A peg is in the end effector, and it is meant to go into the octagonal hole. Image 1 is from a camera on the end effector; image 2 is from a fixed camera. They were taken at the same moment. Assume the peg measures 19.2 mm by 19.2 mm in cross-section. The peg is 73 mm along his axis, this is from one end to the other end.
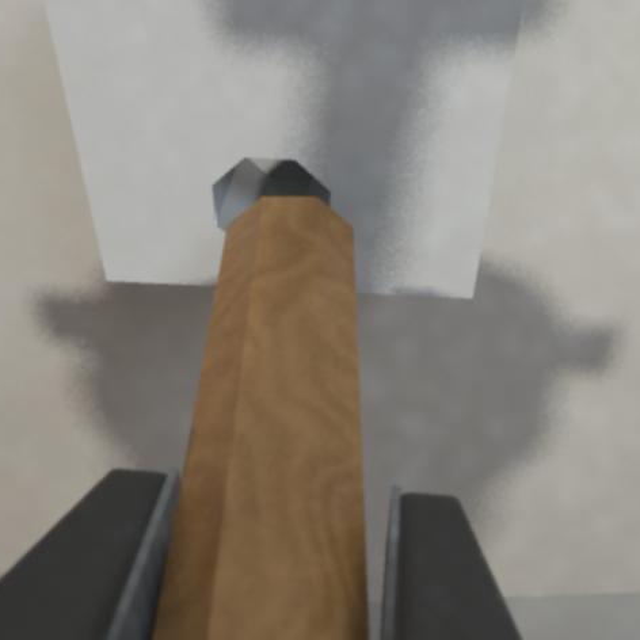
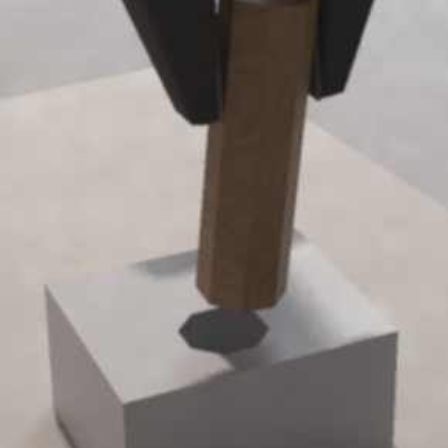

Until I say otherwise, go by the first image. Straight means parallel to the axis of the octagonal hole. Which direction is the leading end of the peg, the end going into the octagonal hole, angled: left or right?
left
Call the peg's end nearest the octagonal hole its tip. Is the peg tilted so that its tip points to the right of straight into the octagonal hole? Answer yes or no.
no
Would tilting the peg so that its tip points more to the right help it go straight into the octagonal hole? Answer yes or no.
yes
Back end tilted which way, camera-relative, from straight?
Away from the camera.
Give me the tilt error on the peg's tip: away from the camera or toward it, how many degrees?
Toward the camera, 2°
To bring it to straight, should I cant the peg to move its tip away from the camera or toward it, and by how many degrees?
Tip away from the camera, 2°
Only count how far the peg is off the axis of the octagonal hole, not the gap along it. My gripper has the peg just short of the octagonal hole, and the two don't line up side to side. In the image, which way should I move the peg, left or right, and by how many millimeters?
Left, 4.3 mm
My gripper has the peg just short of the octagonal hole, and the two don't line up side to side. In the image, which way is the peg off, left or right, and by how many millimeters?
Right, 4.3 mm
